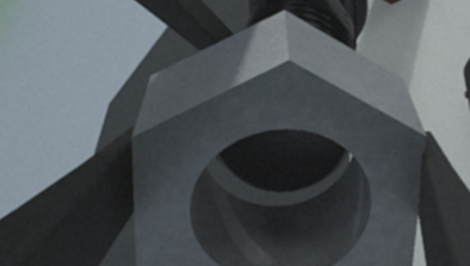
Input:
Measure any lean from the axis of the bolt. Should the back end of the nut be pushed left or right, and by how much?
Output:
Left, 7°
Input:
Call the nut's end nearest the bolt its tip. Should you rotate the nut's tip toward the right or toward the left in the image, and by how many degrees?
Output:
Toward the right, 7°
